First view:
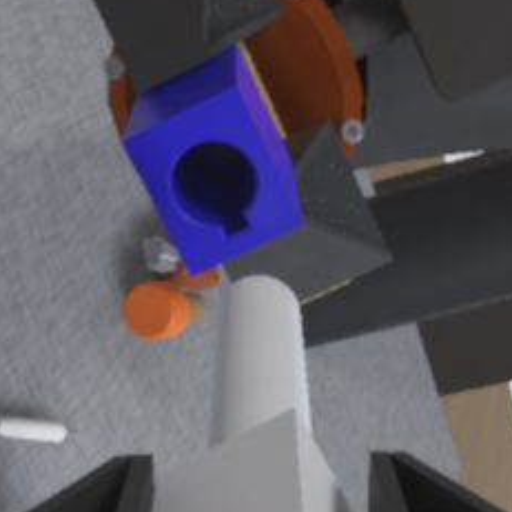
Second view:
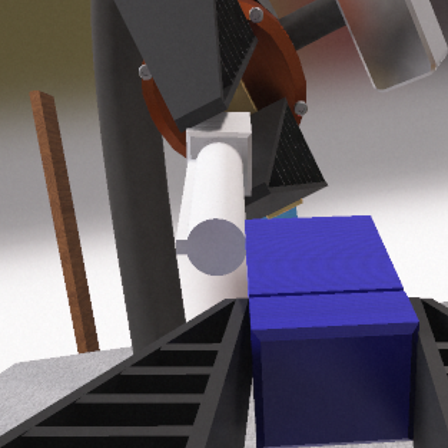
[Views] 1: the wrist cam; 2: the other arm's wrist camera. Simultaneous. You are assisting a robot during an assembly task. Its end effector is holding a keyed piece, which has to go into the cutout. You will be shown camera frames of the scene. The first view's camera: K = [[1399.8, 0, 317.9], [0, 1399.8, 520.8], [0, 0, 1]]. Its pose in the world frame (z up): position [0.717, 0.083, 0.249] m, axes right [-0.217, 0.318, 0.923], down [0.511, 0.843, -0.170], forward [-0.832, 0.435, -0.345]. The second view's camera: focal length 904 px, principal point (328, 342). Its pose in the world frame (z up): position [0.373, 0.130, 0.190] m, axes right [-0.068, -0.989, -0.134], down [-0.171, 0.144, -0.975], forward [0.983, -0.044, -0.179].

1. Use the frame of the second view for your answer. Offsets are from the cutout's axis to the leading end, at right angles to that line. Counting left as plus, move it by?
-16.2 mm
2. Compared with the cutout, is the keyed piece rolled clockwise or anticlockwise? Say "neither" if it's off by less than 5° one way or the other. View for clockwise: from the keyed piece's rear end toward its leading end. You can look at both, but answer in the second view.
neither
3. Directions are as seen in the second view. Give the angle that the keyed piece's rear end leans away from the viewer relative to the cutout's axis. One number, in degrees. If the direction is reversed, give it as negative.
0.7
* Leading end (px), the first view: (258, 315)
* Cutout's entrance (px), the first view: (213, 184)
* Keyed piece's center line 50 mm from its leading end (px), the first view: (260, 462)
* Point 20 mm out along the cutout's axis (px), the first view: (211, 219)
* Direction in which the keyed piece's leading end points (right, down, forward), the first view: [-0.04, -0.44, 0.90]
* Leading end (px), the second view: (216, 247)
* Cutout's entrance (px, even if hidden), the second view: (308, 266)
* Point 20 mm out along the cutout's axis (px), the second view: (300, 228)
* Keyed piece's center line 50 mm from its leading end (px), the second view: (219, 176)
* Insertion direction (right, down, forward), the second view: [0.10, 0.44, -0.89]
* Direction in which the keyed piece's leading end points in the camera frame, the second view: [0.10, 0.43, -0.90]
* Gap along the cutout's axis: 13.8 mm
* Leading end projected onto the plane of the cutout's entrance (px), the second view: (215, 275)
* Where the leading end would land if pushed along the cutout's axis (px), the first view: (257, 286)
